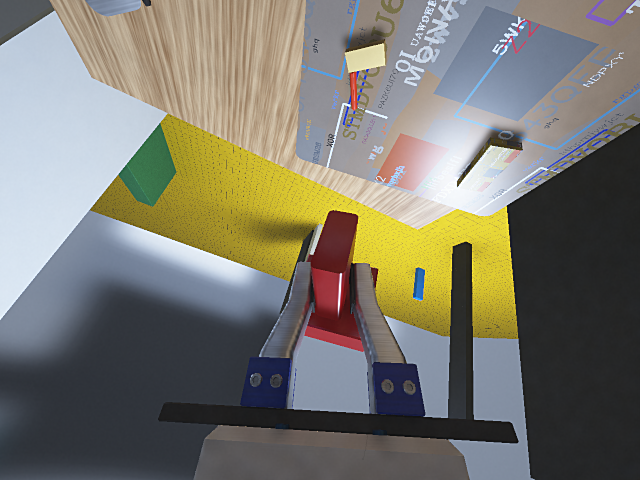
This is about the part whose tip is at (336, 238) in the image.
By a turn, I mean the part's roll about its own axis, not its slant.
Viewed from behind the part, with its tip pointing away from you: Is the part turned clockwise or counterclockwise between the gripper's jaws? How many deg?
13° counterclockwise
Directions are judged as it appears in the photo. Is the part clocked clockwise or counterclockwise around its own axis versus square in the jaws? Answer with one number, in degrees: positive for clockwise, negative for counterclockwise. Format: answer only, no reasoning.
13
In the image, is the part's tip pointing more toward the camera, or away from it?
toward
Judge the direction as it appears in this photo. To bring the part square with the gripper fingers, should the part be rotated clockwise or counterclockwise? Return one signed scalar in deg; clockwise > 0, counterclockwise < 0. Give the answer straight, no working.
-13
